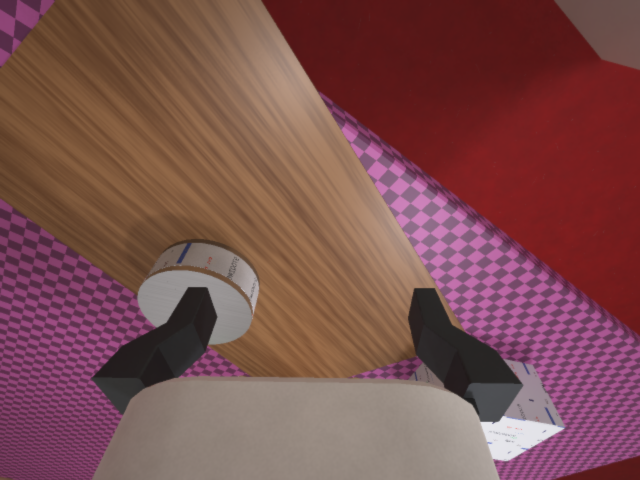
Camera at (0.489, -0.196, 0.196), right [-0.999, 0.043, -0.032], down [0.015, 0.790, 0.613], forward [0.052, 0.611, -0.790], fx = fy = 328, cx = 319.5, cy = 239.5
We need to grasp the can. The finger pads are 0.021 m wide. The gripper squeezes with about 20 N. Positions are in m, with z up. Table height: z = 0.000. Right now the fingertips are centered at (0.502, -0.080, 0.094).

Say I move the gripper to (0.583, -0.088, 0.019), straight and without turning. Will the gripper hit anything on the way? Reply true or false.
false

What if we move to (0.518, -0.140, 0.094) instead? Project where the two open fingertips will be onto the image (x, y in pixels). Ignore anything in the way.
(129, 190) and (387, 188)

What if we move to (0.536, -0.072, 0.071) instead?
(167, 282) and (337, 282)

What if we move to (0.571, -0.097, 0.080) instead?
(71, 257) and (260, 257)

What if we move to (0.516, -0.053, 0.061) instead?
(217, 290) and (371, 291)
